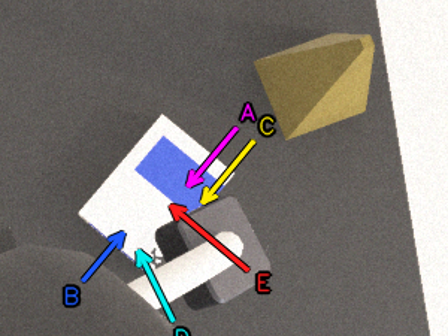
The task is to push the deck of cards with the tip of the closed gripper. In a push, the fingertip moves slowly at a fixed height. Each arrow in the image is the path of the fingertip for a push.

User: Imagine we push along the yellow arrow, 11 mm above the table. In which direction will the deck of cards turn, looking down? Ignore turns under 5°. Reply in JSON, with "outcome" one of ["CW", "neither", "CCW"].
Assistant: {"outcome": "CW"}
